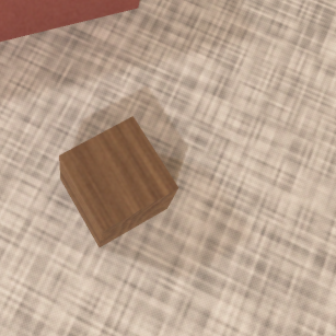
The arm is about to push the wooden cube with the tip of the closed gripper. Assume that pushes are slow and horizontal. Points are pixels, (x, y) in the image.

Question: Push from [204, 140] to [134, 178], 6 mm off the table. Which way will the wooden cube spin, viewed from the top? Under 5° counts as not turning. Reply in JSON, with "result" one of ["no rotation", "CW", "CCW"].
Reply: {"result": "no rotation"}
